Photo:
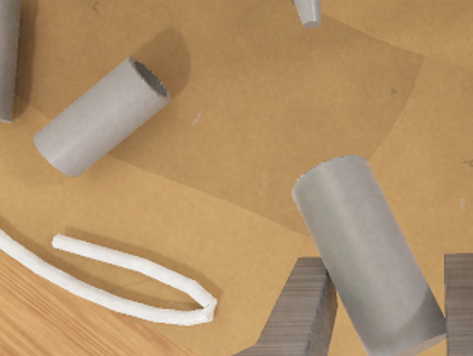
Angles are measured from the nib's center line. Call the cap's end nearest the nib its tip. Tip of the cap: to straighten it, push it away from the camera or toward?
Toward
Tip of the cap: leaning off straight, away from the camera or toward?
Away
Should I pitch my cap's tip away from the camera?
No.
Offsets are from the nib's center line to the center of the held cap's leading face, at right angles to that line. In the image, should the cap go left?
No
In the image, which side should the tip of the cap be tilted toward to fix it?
Right
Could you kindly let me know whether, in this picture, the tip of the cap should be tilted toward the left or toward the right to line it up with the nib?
The tip should be tilted toward the right.
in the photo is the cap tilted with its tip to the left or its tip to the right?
left
